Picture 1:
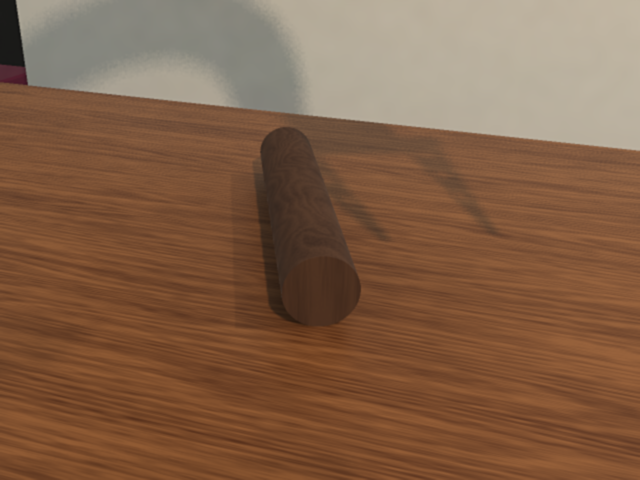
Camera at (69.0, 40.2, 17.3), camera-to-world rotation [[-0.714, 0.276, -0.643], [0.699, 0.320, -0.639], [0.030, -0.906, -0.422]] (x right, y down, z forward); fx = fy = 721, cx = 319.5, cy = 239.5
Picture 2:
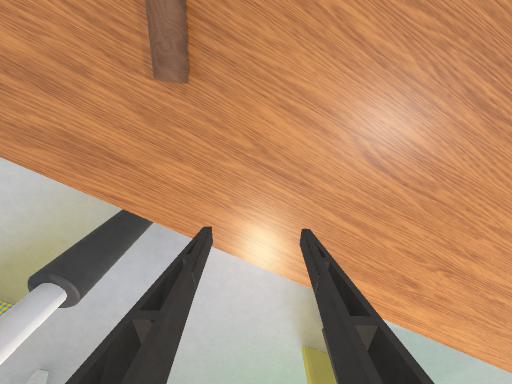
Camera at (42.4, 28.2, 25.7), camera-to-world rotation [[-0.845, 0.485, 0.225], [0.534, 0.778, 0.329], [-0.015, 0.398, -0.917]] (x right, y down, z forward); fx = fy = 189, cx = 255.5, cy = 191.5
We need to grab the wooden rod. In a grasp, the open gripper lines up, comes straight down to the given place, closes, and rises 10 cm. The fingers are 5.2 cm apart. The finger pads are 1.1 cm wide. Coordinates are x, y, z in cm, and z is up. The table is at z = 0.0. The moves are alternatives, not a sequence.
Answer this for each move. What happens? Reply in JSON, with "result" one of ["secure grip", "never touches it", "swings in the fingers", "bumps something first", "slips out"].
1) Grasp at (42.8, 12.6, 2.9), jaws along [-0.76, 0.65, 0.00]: {"result": "slips out"}
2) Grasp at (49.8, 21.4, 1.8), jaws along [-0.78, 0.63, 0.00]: {"result": "never touches it"}
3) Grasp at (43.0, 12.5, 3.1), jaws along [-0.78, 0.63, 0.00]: {"result": "slips out"}
